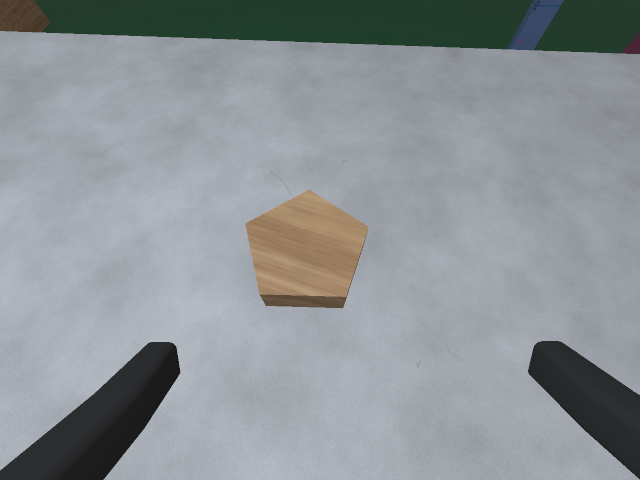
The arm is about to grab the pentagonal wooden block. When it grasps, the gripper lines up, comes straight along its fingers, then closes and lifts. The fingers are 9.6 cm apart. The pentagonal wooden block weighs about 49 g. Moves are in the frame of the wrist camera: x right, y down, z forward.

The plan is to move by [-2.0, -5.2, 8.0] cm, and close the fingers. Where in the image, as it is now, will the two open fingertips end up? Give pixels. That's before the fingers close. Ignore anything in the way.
[212, 204] and [388, 204]

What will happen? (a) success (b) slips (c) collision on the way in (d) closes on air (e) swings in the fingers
d

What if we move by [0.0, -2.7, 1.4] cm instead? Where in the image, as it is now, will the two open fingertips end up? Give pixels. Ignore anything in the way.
[198, 258] and [499, 258]

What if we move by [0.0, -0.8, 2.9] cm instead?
[216, 305] and [474, 305]

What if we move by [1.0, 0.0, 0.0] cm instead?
[213, 359] and [565, 358]

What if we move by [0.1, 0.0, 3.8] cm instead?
[226, 321] and [465, 320]
